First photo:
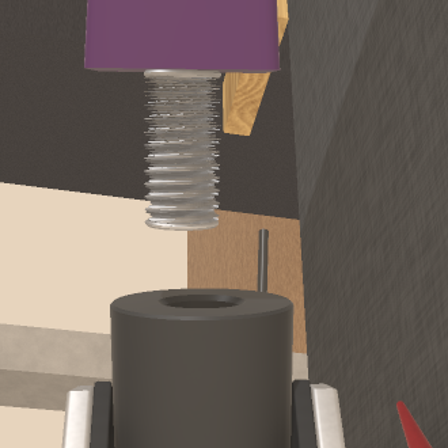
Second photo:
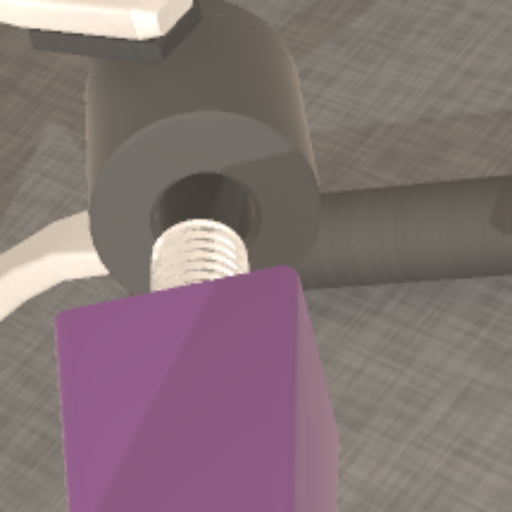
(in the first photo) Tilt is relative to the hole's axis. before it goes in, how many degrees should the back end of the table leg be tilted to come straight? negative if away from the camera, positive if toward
-3°

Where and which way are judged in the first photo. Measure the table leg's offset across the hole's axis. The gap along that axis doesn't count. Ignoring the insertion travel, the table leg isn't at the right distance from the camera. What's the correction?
Move it farther from the camera.

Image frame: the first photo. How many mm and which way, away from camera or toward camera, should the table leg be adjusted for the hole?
1 mm away from the camera.

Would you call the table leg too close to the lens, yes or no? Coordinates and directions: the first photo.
Yes

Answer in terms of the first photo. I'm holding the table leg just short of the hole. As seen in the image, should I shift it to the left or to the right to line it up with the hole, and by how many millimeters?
To the right, 3 mm
